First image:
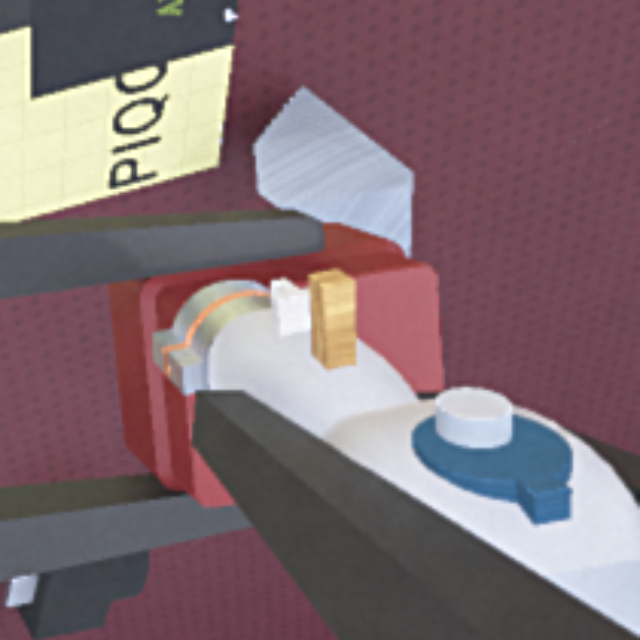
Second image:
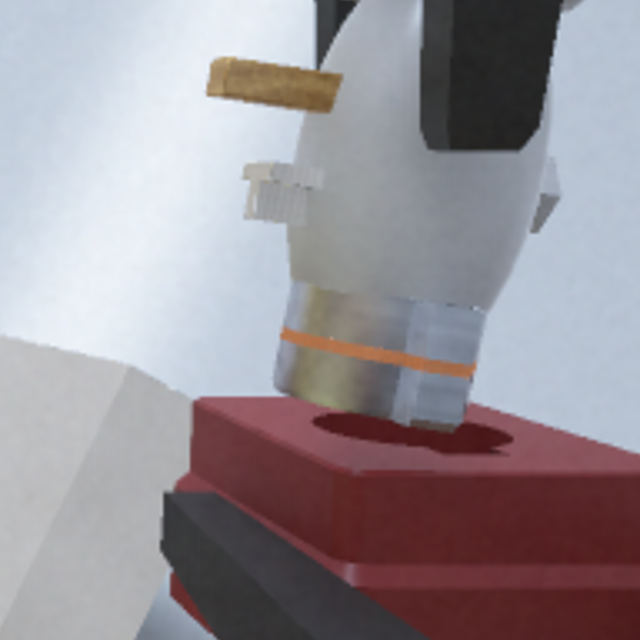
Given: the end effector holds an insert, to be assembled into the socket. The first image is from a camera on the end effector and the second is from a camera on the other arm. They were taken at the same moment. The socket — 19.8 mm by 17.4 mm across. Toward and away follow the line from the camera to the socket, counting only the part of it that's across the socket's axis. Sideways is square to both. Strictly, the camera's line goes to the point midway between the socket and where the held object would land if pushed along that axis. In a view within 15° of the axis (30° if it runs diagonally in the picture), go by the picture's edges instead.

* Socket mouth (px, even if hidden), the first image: (315, 388)
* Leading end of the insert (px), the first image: (226, 331)
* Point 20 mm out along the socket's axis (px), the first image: (404, 442)
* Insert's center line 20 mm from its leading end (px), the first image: (306, 403)
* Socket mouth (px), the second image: (409, 429)
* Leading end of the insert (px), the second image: (363, 406)
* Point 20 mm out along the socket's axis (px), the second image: (420, 226)
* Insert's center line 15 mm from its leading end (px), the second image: (399, 237)
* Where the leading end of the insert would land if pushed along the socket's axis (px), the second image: (361, 461)
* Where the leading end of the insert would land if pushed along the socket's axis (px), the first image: (209, 321)
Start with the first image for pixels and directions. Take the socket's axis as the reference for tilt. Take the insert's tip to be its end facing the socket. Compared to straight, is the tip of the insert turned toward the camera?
Yes
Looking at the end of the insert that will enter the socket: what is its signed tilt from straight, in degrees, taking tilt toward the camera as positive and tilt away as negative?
5°
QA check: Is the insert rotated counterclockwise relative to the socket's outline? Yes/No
Yes
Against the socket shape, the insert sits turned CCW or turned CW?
CCW
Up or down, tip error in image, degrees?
Up 7°
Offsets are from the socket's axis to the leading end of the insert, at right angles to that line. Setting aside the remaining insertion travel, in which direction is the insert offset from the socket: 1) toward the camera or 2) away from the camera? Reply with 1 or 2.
1
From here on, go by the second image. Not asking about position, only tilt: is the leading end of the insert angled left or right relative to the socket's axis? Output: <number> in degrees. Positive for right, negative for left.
-8
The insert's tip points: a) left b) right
a
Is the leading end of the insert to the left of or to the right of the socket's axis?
Left
